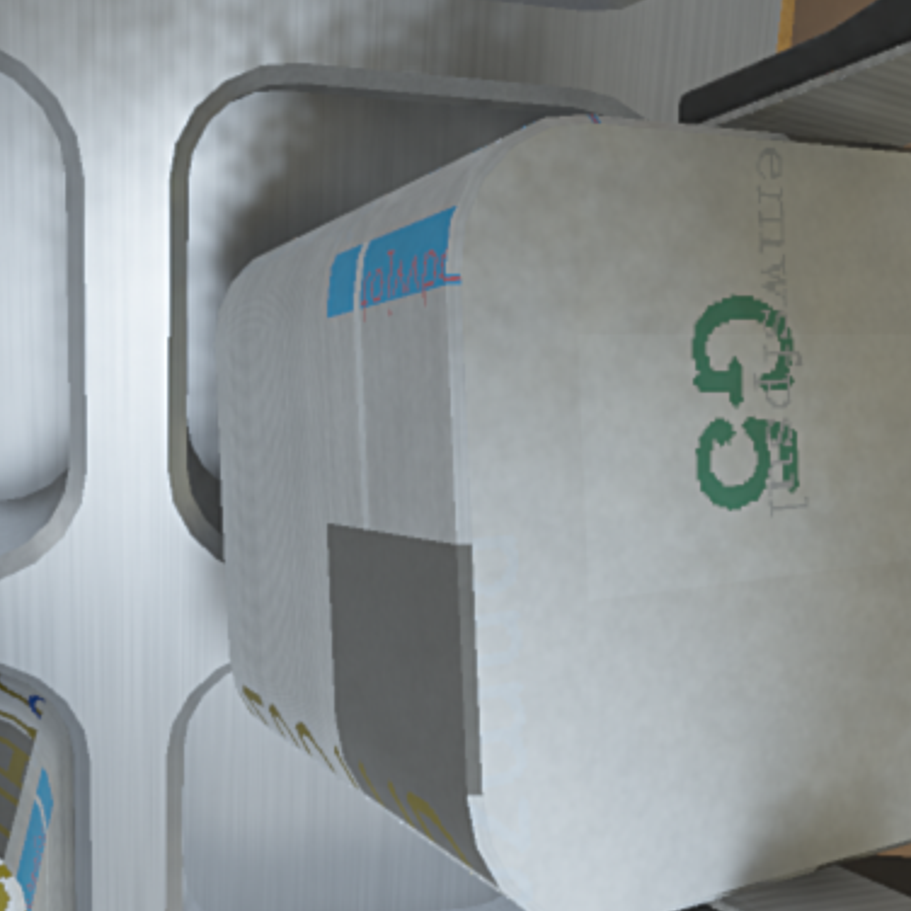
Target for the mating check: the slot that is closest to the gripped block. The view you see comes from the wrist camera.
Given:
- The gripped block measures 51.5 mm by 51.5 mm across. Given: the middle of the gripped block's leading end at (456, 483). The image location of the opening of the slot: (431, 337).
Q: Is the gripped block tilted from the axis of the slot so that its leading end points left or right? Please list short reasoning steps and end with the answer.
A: Leading end at (456, 483)
50 mm back along its center line: (743, 502)
If it were straight, that would be at (598, 673)
The difference has a component of 155.3 px right
At about 13.03 px/mm, that's 155.3 / 13.03 = 11.9 mm
Its rear end leans asin(11.9 / 50) = 14° that way, so its leading end points left
So: Left
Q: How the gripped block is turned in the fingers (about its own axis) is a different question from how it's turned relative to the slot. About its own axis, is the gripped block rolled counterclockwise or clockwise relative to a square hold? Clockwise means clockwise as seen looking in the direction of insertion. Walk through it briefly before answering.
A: Across its leading end, its midline runs from (446, 254) to (465, 711)
Square in the fingers, that would run from (470, 256) to (441, 714)
So it's rolled about 7° counterclockwise
So: Counterclockwise
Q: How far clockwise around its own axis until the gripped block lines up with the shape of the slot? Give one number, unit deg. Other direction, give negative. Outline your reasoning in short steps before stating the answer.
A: Across its leading end, its midline runs from (446, 254) to (465, 711)
Matched to the slot, that would run from (451, 254) to (460, 712)
So it's rolled about 1° counterclockwise
So: 1
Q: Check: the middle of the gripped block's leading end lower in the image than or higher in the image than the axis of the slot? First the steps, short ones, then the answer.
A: Leading end at (456, 483), slot at (431, 337)
Gap along the axis ≈ 11.3 mm
Pushed straight in, it lands at (436, 457)
Its miss has a component of 120.2 px down in the image
Scale that way ≈ 8.39 px/mm
Offset = 120.2 / 8.39 = 14.3 mm
So: Lower
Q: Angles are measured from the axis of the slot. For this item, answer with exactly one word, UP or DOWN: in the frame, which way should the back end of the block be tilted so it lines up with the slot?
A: DOWN
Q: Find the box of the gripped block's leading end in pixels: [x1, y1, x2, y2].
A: [215, 246, 655, 750]
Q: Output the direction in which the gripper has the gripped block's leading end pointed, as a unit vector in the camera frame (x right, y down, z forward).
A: [-0.48, 0.01, 0.87]
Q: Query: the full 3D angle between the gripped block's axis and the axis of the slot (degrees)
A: 19 deg
